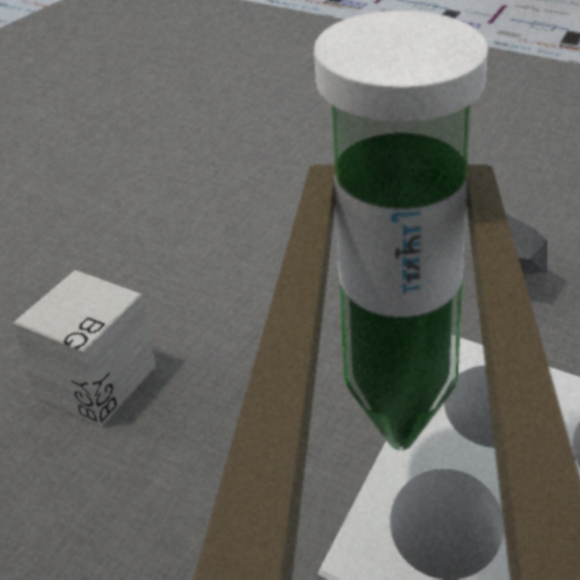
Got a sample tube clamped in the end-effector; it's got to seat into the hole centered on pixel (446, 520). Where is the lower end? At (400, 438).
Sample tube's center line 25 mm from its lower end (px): (400, 367)
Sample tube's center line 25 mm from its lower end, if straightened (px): (400, 367)
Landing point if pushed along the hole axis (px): (400, 474)

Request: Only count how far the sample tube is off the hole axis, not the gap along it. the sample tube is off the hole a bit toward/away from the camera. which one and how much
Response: away, 12 mm

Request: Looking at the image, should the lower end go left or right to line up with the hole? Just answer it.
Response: Right

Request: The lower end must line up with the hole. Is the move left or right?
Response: Right

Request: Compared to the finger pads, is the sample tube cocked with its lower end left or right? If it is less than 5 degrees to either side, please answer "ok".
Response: ok

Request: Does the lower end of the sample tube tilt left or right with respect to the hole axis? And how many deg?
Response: 0.0 degrees
